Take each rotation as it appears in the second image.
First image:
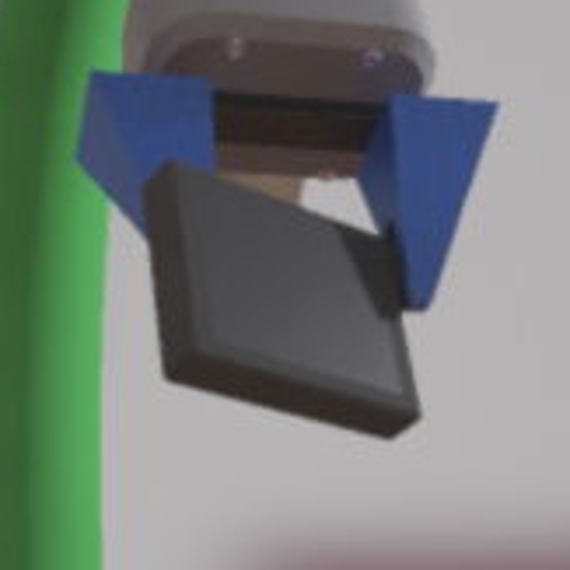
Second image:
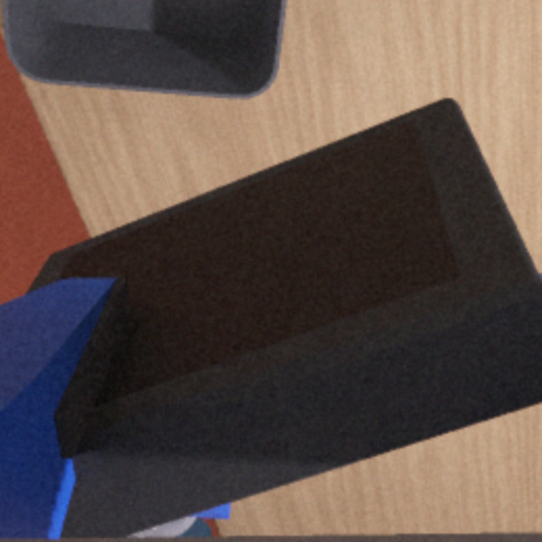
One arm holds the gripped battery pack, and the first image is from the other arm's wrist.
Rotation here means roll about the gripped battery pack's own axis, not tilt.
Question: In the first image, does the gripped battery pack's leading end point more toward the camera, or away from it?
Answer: toward
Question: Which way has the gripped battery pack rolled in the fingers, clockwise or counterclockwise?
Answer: counterclockwise
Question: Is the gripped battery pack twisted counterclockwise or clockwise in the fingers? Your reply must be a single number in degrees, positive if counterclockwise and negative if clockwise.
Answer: 22.4
